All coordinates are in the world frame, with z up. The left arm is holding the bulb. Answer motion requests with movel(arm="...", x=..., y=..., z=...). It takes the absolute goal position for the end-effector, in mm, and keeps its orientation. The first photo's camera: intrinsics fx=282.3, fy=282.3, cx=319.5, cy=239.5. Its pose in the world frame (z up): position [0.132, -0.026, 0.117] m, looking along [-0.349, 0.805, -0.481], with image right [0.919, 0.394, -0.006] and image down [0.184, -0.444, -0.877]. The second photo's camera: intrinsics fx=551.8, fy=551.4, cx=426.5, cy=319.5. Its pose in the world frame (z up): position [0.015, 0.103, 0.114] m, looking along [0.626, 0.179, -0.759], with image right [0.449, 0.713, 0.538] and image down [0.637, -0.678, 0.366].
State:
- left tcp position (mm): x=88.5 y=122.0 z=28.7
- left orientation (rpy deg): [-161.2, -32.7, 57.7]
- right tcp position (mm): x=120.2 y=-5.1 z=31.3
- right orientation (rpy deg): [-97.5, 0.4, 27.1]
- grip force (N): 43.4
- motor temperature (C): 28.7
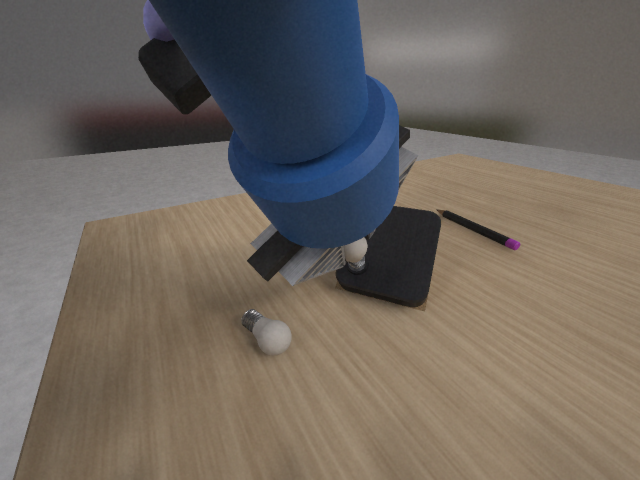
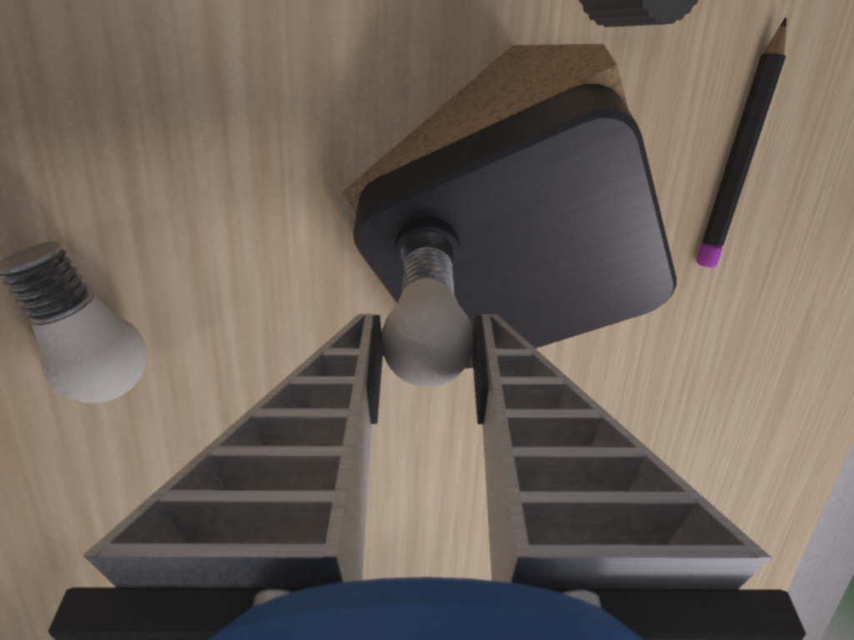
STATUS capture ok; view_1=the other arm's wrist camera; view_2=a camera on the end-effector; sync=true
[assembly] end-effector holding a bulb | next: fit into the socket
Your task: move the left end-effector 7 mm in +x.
movel(arm="left", x=95.5, y=122.0, z=28.7)
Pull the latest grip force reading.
43.4 N
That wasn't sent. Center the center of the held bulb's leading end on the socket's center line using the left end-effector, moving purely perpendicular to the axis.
movel(arm="left", x=88.1, y=122.1, z=28.8)
